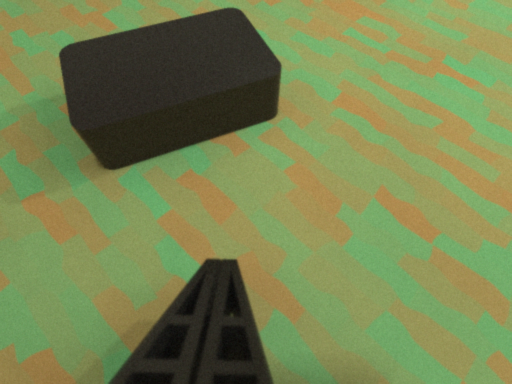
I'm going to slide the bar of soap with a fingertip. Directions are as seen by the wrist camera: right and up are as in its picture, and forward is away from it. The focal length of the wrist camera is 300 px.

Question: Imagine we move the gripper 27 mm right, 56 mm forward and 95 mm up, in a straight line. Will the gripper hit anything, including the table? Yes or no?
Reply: Yes
